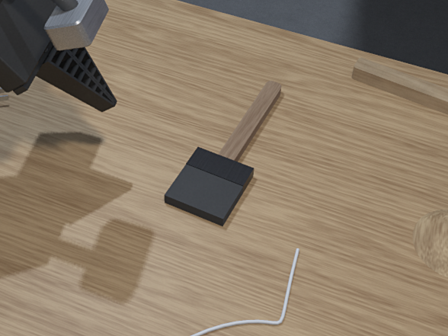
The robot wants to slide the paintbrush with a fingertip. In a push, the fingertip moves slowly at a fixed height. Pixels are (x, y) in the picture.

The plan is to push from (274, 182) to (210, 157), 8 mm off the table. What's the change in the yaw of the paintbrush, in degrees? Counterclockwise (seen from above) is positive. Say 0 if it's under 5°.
-13
